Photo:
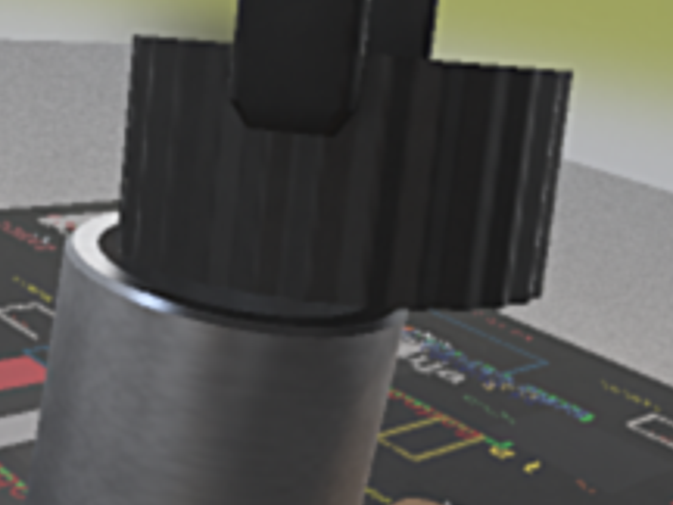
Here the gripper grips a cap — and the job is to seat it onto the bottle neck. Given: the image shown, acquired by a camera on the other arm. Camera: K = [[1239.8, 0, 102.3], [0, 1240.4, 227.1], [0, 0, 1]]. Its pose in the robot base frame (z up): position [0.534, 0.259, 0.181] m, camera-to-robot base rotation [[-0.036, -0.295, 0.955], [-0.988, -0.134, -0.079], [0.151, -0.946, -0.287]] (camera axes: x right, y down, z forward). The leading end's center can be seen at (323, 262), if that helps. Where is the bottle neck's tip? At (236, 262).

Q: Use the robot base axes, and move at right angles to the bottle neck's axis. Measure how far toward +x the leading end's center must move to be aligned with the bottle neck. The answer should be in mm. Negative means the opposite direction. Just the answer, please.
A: 6

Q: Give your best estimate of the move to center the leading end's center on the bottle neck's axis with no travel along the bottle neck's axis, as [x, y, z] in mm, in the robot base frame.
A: [6.1, 6.4, 0.0]

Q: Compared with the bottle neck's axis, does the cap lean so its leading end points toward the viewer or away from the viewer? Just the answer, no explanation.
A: toward

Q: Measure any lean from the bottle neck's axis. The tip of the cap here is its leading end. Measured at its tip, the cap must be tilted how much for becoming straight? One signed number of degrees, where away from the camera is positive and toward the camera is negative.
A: +7°

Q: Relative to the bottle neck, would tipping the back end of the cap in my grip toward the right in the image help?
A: Yes

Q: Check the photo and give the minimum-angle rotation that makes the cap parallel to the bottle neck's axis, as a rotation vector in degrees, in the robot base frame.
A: [4, -8, 0]

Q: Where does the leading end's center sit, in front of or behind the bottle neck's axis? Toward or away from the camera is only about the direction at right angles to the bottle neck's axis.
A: in front

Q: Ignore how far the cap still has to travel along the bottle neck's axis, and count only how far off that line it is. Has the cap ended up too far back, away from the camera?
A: No
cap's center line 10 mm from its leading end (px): (336, 149)
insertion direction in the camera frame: [-0.15, 0.95, 0.29]
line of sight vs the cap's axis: 80°
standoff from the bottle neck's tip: 3 mm
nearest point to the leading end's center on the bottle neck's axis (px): (242, 232)
